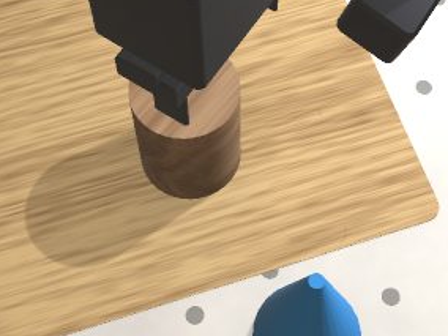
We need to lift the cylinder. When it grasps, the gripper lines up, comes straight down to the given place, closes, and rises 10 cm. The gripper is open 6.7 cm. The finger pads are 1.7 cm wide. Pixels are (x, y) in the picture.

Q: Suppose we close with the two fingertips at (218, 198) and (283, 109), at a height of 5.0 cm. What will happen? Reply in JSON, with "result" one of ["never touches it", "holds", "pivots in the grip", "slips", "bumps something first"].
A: {"result": "never touches it"}
